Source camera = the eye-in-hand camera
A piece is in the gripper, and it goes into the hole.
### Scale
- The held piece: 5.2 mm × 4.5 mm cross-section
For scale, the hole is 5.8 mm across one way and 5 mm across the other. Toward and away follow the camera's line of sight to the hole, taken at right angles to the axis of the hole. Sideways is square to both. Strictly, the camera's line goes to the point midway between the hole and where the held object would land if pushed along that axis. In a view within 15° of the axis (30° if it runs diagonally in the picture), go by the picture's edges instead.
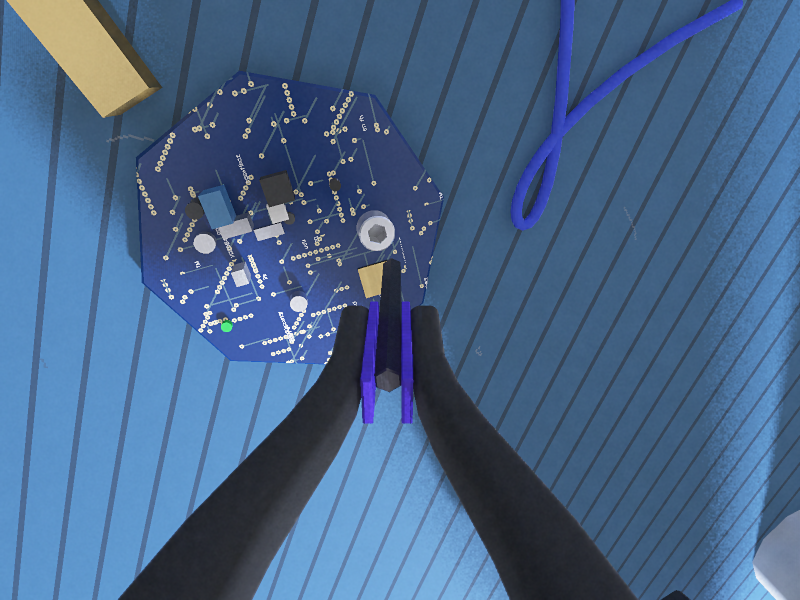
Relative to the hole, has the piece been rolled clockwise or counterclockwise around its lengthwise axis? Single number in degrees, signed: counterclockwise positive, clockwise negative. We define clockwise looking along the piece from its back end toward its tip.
-8
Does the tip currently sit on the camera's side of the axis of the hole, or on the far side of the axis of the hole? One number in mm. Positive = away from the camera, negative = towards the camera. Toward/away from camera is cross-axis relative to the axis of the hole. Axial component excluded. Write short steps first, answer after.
Tip at (392, 266), hole at (377, 234)
Gap along the axis ≈ 16.1 mm
Pushed straight in, it lands at (382, 248)
Its miss has a component of 14.6 px away from the camera
Scale that way ≈ 3.27 px/mm
Offset = 14.6 / 3.27 = 4.5 mm
=> 4.5
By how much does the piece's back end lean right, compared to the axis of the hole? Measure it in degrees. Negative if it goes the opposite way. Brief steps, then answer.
Tip at (392, 266)
50 mm back along its center line: (387, 380)
If it were straight, that would be at (445, 365)
The difference has a component of 57.8 px left
At about 5.86 px/mm, that's 57.8 / 5.86 = 9.9 mm
Its back end leans asin(9.9 / 50) = 11° that way, so its tip points right
=> -11
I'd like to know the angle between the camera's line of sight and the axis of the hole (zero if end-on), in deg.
18 degrees
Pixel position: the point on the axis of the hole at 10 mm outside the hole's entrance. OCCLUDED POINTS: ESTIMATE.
(383, 244)
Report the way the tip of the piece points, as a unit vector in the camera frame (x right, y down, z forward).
[0.00, -0.46, 0.89]
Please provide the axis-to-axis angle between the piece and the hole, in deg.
12 degrees
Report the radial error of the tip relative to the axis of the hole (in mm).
4.5 mm
